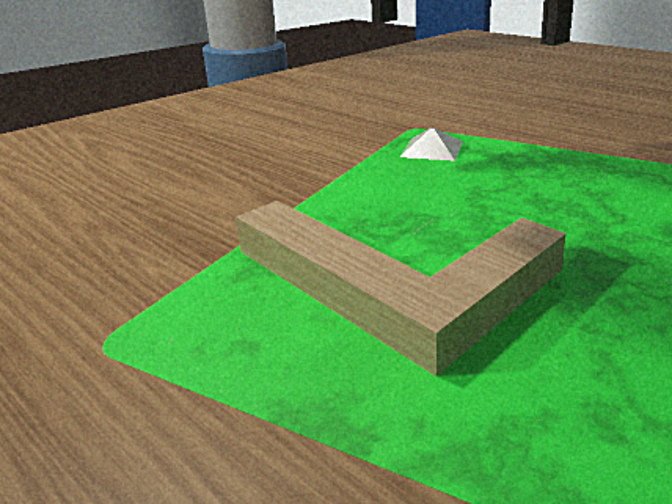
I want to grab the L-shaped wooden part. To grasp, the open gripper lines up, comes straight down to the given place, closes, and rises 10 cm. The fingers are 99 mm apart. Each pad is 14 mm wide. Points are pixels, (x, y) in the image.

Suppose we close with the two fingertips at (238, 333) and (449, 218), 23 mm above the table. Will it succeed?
No.
